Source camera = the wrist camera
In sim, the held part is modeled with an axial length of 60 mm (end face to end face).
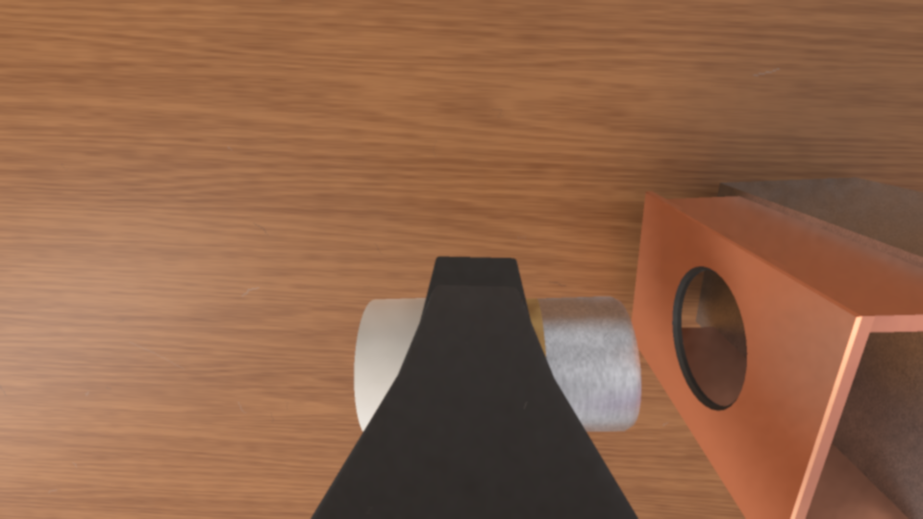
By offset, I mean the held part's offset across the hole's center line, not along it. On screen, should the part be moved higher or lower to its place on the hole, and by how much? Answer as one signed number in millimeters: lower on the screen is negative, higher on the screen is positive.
+5.6 mm

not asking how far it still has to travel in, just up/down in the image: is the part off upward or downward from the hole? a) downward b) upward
a

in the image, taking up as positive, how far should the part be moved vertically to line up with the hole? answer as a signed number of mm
+5.6 mm

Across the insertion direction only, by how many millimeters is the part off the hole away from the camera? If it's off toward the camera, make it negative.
-7.1 mm

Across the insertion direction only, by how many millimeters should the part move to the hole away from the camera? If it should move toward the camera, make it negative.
+7.1 mm

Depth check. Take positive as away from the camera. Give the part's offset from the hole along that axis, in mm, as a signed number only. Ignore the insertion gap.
-7.1
